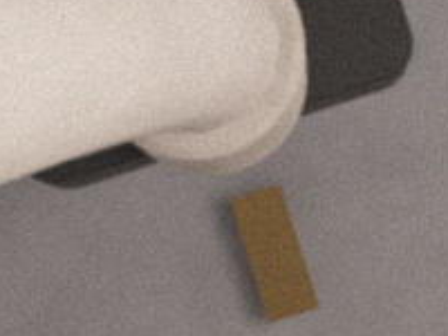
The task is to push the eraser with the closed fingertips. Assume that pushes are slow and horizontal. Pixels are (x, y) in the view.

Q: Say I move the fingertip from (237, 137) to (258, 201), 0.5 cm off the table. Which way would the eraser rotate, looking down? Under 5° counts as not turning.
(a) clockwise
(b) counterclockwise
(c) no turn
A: c

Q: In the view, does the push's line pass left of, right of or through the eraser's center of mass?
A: Through it

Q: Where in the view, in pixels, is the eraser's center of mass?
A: (275, 253)

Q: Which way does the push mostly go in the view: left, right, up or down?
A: down
